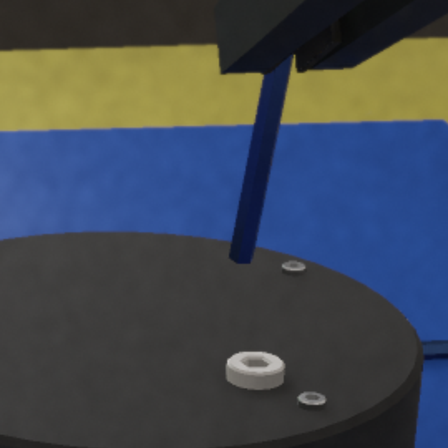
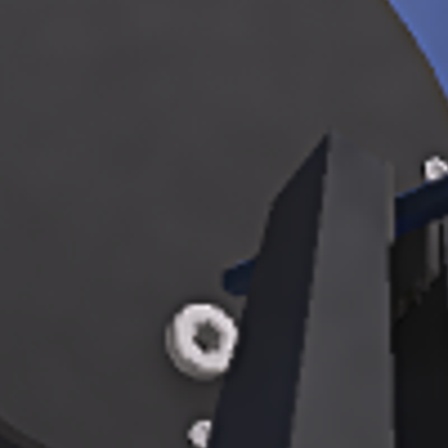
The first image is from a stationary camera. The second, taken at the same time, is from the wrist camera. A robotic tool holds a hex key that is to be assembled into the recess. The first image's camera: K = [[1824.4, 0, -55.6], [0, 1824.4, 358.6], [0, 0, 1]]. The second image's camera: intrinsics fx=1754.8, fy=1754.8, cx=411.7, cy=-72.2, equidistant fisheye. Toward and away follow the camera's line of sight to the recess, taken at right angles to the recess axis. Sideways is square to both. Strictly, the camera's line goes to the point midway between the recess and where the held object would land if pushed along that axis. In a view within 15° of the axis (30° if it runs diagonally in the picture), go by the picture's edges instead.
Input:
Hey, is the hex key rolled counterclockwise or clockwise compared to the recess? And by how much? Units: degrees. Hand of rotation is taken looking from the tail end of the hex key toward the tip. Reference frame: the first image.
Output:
Can't tell exactly from this view: probably between 2° clockwise and 28° counterclockwise. I'd look again from closer, or from another side.

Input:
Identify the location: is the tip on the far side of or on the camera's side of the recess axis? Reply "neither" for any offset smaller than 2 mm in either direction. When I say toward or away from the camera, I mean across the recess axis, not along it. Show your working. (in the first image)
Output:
The first image: tip at [240, 258], recess at [256, 361]
The second image: tip at [235, 281], recess at [208, 336]
Let g be the gap along the axis, d the offset away from the first image's camera, and s the offset to the right in the first image
s ≈ -3.3 mm
In the first image it looks 15.3 mm out along the axis: 0.92 g + 0.39 d = 15.3
In the second image it looks 6.3 mm out along the axis: 0.56 g + 0.83 d + 0.06 s = 6.3
Solving: g = 18.6 mm, d = -4.8 mm
=> Camera's side

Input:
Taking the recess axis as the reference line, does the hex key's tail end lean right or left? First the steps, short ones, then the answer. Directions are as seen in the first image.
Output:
Tip at [240, 258]
30 mm back along its center line: [275, 81]
If it were straight, that would be at [252, 61]
The difference has a component of 23.9 px right
At about 7.17 px/mm, that's 23.9 / 7.17 = 3.3 mm
Its tail end leans asin(3.3 / 30) = 6° that way, so its tip points left
=> Right

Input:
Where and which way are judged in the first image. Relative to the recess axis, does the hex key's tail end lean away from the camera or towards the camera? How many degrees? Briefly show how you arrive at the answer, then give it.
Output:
If it were straight, the hex key would be seen about 70° from end-on
It's seen about 57° from end-on
Its tail end leans 70 - 57 = 13° towards the camera, so its tip points away from the camera
=> 13° towards

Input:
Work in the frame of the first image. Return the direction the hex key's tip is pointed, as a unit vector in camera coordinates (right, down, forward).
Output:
[-0.06, 0.79, 0.61]

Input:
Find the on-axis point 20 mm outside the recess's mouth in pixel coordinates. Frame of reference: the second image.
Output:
[285, 275]

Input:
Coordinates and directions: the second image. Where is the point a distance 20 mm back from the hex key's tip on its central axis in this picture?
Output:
[308, 252]

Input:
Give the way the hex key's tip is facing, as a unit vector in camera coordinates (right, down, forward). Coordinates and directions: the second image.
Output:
[-0.46, 0.33, 0.83]

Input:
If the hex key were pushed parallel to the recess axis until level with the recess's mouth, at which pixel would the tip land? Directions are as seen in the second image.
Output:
[166, 338]

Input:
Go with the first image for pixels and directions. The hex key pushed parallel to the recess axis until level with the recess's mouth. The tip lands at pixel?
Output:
[233, 372]

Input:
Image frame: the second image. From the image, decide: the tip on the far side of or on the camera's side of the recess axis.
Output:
Camera's side

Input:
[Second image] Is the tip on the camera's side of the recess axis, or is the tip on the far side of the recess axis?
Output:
Camera's side
